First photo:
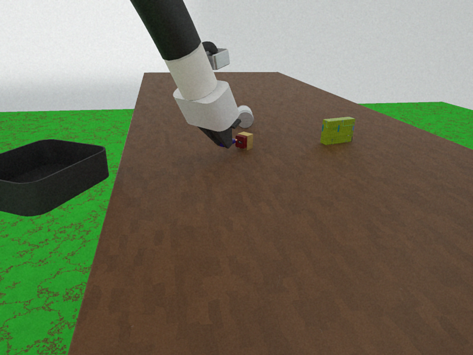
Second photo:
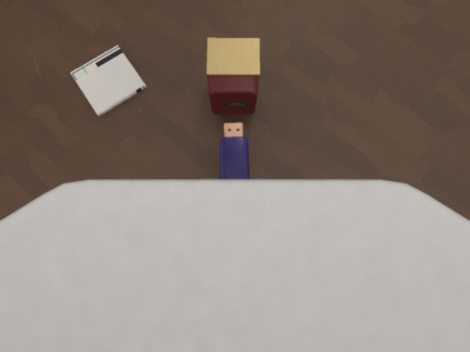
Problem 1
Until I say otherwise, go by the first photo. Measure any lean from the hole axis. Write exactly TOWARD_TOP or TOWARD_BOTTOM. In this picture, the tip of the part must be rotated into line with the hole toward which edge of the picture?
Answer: TOWARD_BOTTOM

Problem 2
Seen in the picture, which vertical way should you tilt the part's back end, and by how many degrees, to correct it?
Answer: Up, 3°

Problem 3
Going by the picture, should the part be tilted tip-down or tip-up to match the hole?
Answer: tip-down

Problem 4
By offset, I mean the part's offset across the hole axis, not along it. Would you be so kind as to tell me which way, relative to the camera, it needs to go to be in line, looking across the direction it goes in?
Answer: Away from the camera

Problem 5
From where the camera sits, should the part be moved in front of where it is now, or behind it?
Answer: behind

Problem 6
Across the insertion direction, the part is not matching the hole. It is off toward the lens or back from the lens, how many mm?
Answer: Toward the lens, 3 mm.

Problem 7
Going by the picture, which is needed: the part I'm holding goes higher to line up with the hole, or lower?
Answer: lower
